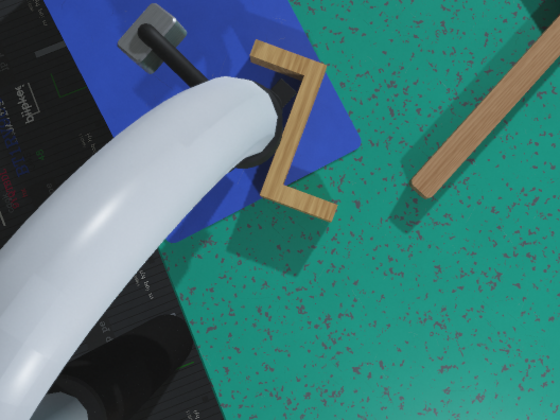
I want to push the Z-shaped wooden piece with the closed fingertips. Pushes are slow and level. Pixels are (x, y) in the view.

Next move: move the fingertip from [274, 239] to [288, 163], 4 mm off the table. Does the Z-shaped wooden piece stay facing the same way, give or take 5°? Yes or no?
Yes

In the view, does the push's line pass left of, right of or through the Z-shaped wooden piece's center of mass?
Through it

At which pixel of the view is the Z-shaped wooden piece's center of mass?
[293, 132]
